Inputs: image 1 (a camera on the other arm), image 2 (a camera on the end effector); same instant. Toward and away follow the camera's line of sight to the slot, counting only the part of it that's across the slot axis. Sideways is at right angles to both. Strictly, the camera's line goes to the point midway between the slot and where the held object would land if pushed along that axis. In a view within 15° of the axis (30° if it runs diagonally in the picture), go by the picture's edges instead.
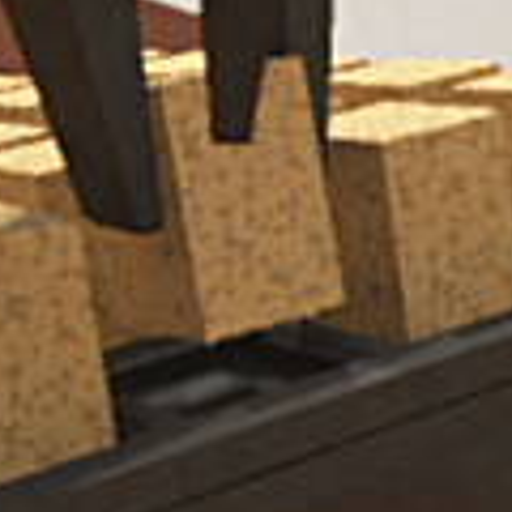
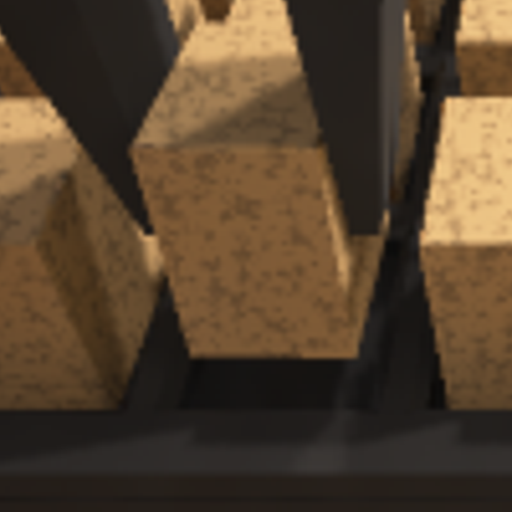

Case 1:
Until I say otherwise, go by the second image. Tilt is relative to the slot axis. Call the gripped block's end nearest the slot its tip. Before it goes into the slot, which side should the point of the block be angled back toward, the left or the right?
It should be angled back toward the right.

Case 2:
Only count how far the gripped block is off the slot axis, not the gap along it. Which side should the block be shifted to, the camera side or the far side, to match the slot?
The far side, 2.0 mm.

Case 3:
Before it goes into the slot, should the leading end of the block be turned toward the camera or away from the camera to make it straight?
away

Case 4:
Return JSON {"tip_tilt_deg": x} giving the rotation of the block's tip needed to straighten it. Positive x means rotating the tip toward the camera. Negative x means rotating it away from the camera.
{"tip_tilt_deg": -4}

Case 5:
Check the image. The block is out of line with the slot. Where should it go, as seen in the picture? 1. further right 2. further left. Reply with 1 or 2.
2

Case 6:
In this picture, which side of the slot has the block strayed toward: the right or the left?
It has strayed toward the right.
